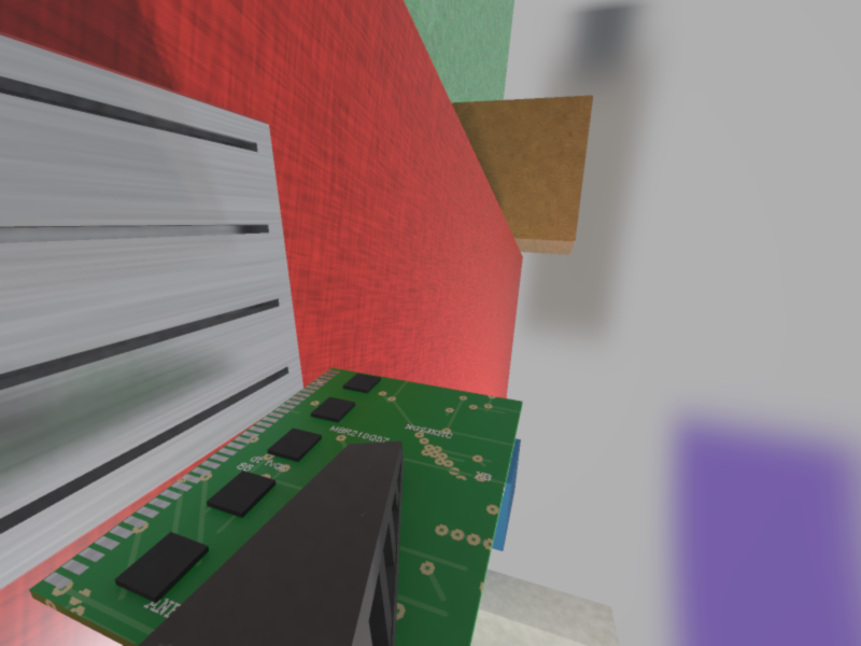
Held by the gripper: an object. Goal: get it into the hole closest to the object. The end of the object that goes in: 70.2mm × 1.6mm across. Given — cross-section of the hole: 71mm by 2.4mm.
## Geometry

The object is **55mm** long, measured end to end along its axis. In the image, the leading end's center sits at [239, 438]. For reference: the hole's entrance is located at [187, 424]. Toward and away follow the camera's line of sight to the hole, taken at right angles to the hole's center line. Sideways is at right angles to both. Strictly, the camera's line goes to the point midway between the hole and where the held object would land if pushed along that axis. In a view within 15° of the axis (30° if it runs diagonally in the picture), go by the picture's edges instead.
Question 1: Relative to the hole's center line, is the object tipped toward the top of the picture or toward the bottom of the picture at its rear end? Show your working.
Leading end at [239, 438]
50 mm back along its center line: [470, 498]
If it were straight, that would be at [472, 476]
The difference has a component of 22.8 px toward the bottom of the picture
At about 6.31 px/mm, that's 22.8 / 6.31 = 3.6 mm
Its rear end leans asin(3.6 / 50) = 4° that way, so its leading end points toward the top of the picture
=> Down
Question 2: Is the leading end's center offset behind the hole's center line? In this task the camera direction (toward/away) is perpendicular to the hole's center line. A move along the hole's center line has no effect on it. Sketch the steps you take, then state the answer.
Leading end at [239, 438], hole at [187, 424]
Gap along the axis ≈ 16.9 mm
Pushed straight in, it lands at [179, 428]
Its miss has a component of 6.2 px toward the viewer
Scale that way ≈ 3.77 px/mm
Offset = 6.2 / 3.77 = 1.6 mm
=> No
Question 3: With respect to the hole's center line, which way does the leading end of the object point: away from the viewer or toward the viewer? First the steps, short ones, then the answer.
Leading end at [239, 438]
50 mm back along its center line: [470, 498]
If it were straight, that would be at [472, 476]
The difference has a component of 2.1 px away from the viewer
At about 1.05 px/mm, that's 2.1 / 1.05 = 2.0 mm
Its rear end leans asin(2.0 / 50) = 2° that way, so its leading end points toward the viewer
=> Toward
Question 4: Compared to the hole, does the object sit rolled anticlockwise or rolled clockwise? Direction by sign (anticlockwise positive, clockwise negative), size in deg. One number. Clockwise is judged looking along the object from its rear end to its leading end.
4
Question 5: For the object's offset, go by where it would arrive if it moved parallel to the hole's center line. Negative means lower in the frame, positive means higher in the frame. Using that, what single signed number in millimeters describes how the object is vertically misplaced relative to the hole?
-1.1 mm
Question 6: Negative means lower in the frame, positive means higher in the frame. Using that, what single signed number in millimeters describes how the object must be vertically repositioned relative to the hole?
+1.1 mm
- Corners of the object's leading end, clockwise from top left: [41, 579], [328, 369], [328, 374], [45, 587]
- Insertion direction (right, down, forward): [-0.95, -0.04, 0.31]
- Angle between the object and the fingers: 71°
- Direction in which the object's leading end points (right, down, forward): [-0.95, -0.12, 0.30]
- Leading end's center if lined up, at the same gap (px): [246, 433]
